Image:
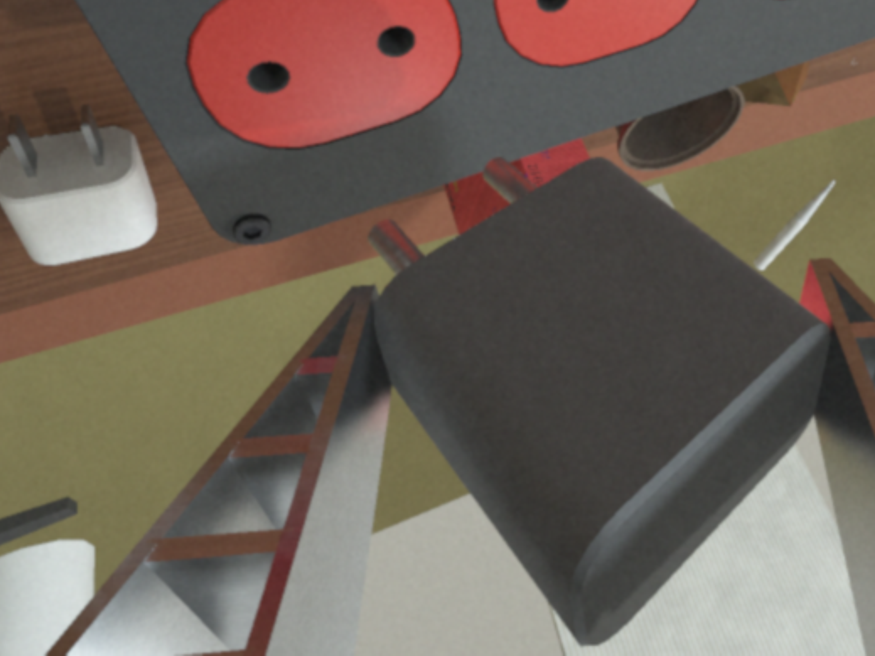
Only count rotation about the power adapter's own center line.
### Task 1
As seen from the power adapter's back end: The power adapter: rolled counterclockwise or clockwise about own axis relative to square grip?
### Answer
Counterclockwise

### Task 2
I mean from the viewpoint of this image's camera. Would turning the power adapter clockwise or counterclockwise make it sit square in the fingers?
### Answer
Clockwise

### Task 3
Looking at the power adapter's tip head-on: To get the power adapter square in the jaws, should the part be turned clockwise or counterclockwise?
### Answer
Counterclockwise
